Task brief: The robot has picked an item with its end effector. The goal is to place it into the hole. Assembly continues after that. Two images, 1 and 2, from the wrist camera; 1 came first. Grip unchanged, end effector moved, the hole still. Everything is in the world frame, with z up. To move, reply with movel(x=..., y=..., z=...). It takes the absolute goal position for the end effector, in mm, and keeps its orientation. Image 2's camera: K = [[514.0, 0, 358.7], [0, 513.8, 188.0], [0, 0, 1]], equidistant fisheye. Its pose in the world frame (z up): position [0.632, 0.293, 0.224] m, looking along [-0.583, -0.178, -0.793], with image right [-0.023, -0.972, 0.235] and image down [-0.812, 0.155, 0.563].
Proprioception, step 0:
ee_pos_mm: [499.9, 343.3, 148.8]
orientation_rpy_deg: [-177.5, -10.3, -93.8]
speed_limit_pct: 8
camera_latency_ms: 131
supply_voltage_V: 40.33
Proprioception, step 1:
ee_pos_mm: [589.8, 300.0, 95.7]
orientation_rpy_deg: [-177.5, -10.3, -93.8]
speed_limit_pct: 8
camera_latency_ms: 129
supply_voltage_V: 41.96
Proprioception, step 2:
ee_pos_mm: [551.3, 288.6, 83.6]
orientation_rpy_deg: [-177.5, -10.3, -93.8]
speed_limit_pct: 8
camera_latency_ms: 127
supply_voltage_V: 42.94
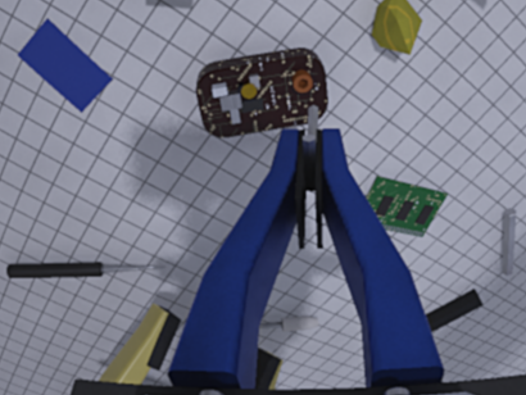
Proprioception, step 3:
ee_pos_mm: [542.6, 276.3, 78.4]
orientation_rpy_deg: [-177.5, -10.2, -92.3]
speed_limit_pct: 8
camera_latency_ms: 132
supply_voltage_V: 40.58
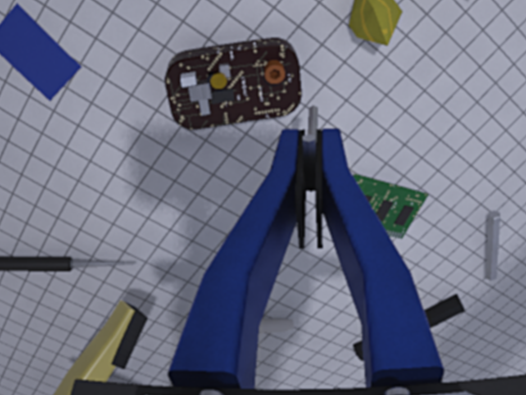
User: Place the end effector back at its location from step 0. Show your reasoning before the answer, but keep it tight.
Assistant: Now at [542.6, 276.3, 78.4]
Move by [-42.7, 67.0, 70.4]
x: 542.6 - 42.7 = 499.9
y: 276.3 + 67.0 = 343.3
z: 78.4 + 70.4 = 148.8
Final answer: movel(x=499.9, y=343.3, z=148.8)
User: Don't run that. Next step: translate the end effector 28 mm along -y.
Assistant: movel(x=542.6, y=248.3, z=78.4)
